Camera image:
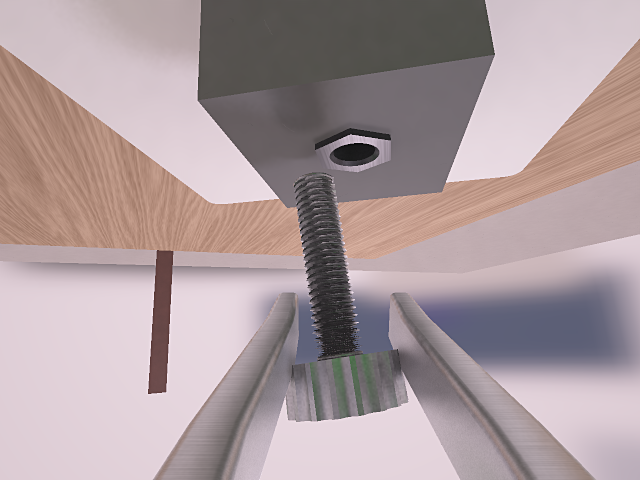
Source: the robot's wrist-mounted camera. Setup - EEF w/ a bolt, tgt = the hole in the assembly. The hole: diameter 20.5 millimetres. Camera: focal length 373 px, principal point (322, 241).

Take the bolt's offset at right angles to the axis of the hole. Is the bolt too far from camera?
No
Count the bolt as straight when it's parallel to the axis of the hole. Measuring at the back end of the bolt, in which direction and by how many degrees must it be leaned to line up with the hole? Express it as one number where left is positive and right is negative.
+6°
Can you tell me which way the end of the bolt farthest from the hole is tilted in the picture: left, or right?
Right
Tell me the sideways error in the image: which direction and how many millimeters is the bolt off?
Left, 20.4 mm
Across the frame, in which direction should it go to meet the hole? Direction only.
right
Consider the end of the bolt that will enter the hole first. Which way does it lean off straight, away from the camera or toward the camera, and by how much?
Away from the camera, 4°
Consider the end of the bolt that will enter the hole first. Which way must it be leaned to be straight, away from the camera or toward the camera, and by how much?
Toward the camera, 4°
